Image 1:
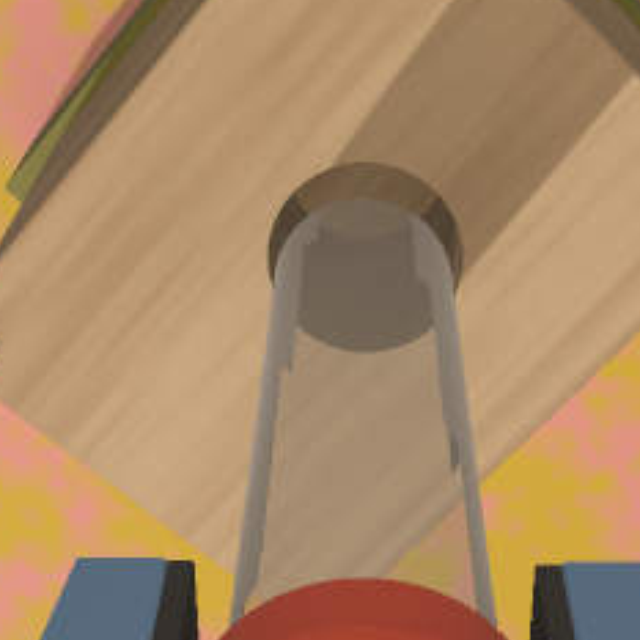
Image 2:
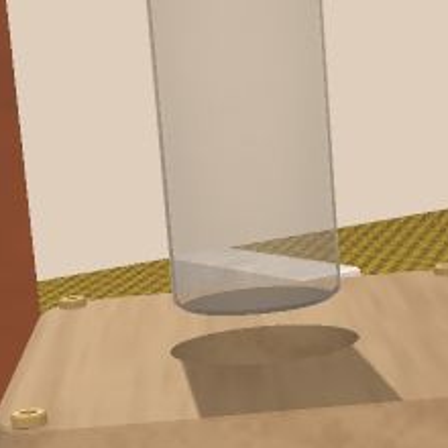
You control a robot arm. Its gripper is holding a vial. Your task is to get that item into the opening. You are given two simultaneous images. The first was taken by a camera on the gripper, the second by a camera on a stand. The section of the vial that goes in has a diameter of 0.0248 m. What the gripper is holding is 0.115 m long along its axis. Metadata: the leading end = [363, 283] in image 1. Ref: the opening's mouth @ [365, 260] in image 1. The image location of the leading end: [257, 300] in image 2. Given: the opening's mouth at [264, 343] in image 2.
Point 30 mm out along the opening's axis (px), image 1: [365, 340]
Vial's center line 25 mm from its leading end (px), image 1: [363, 352]
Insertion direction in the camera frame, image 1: [-0.02, -0.55, 0.83]
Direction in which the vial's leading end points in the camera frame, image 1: [-0.02, -0.55, 0.83]
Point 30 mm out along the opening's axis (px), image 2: [248, 139]
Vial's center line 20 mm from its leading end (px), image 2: [246, 164]
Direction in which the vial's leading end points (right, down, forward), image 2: [0.10, 0.96, 0.27]
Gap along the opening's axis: 6.4 mm
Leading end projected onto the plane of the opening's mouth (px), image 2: [260, 342]
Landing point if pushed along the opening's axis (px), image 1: [363, 268]

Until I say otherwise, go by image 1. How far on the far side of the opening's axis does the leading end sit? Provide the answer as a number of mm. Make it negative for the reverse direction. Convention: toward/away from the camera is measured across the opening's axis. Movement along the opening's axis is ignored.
1.1

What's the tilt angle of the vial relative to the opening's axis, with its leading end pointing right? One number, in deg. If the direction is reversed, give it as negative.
0

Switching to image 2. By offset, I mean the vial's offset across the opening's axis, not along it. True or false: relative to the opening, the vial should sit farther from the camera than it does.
False

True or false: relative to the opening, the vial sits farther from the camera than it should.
True
